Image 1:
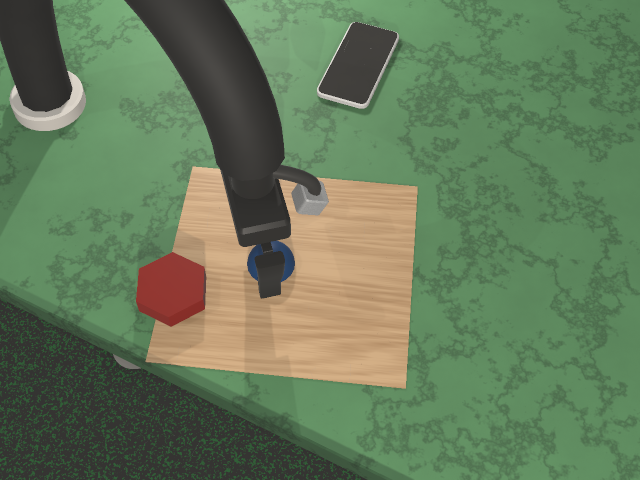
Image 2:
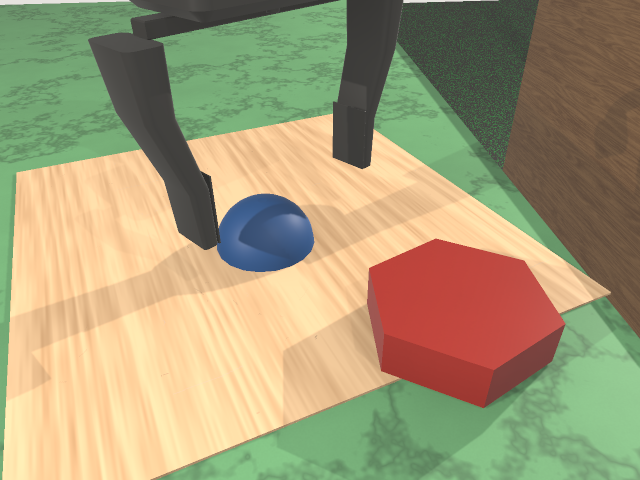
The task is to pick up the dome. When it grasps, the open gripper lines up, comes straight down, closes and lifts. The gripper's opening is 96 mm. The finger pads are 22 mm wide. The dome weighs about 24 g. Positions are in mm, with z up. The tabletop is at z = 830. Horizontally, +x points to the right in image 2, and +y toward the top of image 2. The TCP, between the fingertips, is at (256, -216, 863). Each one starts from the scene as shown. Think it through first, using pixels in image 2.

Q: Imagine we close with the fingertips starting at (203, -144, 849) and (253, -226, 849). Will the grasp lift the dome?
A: Open fingertips: (208, 159) and (278, 229)
Their height above the table: 19 mm
Way in: a finger hits the dome at (280, 228).
Answer: No

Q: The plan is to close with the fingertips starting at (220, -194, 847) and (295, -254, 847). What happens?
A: Open fingertips: (222, 201) and (364, 264)
Their height above the table: 17 mm
Way in: a finger hits the hexagonal block at (368, 268).
Answer: A finger hits the hexagonal block on the way in.
